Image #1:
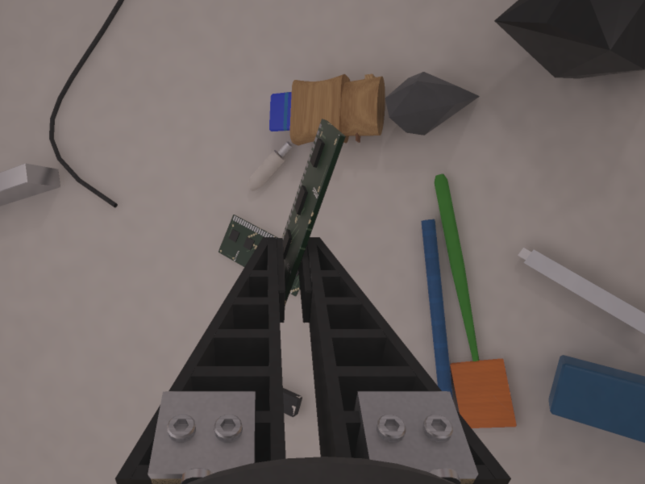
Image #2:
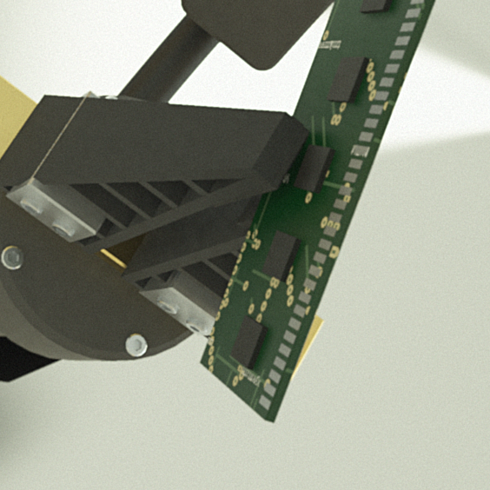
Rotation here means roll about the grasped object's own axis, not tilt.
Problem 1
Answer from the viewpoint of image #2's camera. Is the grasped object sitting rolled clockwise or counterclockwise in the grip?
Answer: counterclockwise
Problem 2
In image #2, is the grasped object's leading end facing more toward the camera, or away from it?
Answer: toward
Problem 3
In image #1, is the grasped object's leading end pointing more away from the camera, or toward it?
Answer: away
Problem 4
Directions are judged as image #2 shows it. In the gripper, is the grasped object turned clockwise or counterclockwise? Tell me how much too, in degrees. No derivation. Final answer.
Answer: counterclockwise, 17°
